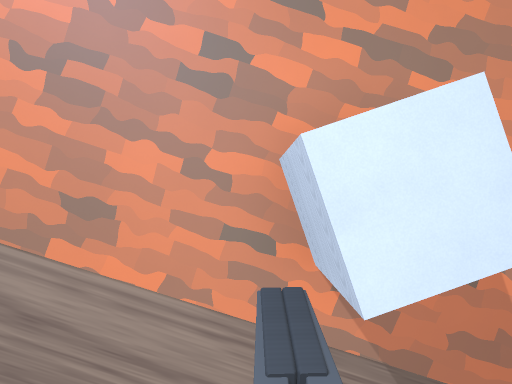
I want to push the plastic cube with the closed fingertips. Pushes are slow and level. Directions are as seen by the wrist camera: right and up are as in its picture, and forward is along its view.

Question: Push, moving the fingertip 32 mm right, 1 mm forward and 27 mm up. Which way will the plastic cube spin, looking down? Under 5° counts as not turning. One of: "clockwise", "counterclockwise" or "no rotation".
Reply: no rotation

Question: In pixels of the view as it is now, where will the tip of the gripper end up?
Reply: (373, 228)
